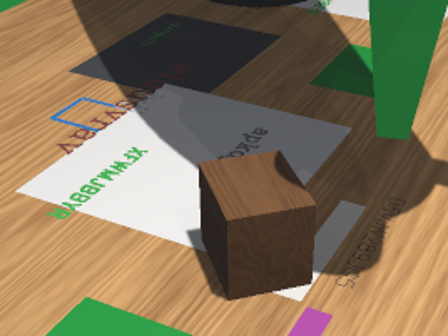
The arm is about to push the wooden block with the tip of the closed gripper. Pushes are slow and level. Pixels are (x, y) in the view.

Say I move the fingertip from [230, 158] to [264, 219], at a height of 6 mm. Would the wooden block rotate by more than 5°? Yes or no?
Yes
